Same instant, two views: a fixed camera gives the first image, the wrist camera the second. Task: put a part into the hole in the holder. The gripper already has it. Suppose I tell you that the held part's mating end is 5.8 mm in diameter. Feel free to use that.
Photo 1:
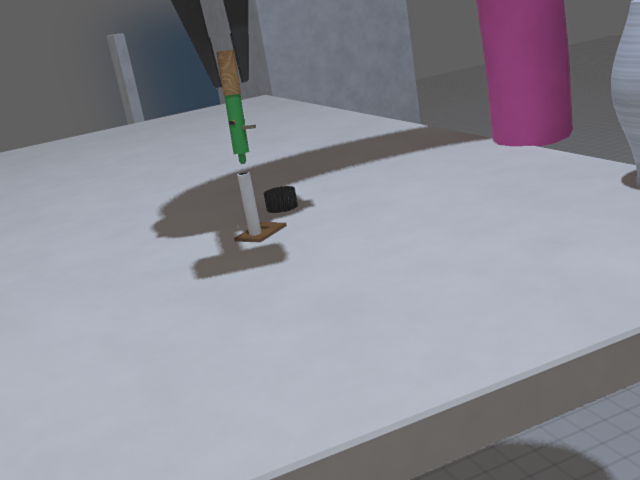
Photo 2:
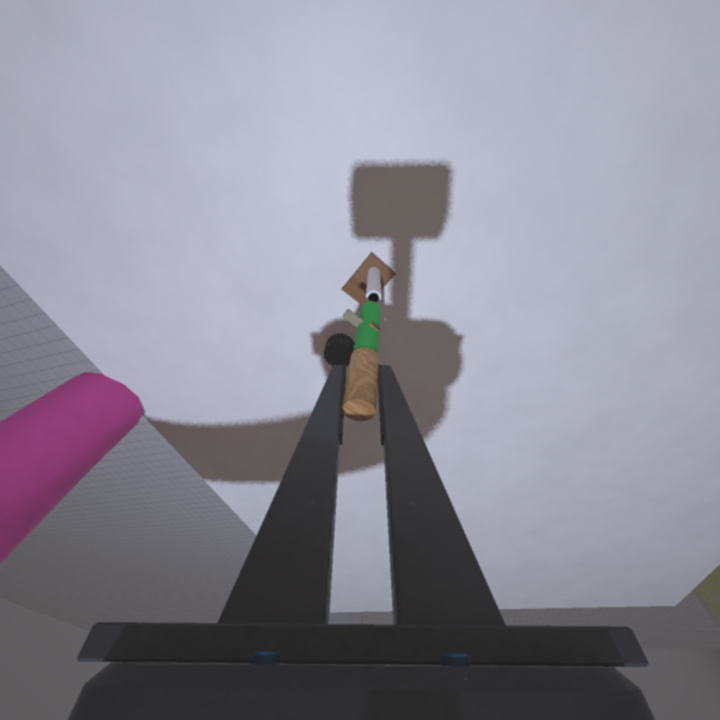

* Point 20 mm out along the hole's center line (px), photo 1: [238, 147]
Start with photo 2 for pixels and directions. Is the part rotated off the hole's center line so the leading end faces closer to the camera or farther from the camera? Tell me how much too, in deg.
Closer, 6 degrees
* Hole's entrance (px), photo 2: [373, 297]
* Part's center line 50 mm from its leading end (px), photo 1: [232, 97]
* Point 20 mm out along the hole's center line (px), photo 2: [373, 311]
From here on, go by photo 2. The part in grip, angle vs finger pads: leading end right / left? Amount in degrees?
Right, 5 degrees
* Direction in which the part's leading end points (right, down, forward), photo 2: [0.09, -0.65, 0.75]
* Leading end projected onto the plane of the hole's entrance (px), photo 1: [245, 173]
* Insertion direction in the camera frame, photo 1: [0.16, 0.93, 0.32]
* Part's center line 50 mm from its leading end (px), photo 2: [365, 355]
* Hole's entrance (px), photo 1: [243, 173]
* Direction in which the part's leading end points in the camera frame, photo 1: [0.13, 0.97, 0.22]
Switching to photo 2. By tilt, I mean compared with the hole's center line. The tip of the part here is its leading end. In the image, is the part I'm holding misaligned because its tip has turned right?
Yes
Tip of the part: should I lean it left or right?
Left.
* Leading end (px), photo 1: [243, 163]
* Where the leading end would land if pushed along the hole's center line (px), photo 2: [371, 298]
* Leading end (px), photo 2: [371, 303]
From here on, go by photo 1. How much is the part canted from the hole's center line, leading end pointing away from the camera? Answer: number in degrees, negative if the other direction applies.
-6
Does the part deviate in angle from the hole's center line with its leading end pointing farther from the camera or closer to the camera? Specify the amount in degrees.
Closer, 6 degrees
